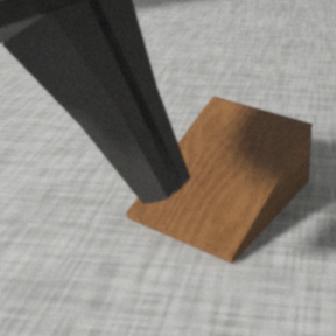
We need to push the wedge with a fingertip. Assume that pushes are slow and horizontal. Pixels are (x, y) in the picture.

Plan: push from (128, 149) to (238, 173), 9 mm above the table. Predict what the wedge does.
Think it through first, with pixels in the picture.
In the picture, it goes mostly right.
The center of mass is at (233, 169).
The push's line passes through the center of mass.
Pushing right, through the center of mass, slides it with almost no turn.
Answer: It slides along with almost no turn.
